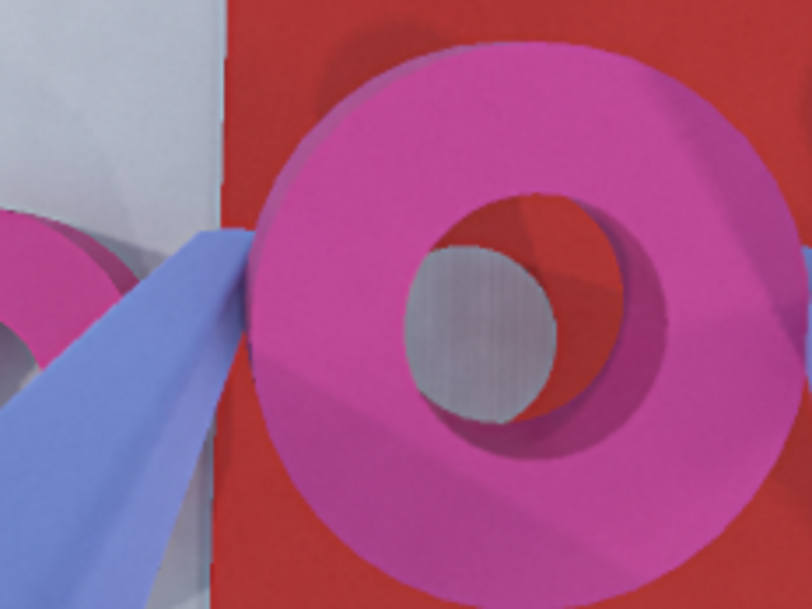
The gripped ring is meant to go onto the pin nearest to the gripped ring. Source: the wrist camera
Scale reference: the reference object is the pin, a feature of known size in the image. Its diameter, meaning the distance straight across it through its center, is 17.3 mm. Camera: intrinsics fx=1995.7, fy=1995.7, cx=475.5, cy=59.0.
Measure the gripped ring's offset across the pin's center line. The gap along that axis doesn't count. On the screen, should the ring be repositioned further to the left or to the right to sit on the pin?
It should be repositioned further to the left.
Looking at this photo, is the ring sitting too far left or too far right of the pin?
It's sitting too far right.
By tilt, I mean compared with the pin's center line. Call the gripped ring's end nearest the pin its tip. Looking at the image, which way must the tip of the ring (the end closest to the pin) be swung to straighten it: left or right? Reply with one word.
right
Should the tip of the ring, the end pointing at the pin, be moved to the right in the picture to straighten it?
Yes
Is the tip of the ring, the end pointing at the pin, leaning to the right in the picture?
No
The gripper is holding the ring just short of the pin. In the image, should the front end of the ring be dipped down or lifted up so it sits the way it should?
down
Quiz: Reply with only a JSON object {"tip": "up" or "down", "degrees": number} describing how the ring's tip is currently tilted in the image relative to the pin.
{"tip": "up", "degrees": 7}
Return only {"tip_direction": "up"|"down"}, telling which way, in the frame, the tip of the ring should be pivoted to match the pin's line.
{"tip_direction": "down"}
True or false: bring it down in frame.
True
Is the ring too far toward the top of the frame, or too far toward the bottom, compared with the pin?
Too far toward the top
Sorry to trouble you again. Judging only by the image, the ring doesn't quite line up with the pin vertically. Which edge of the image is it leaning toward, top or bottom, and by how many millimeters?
Top, 3 mm
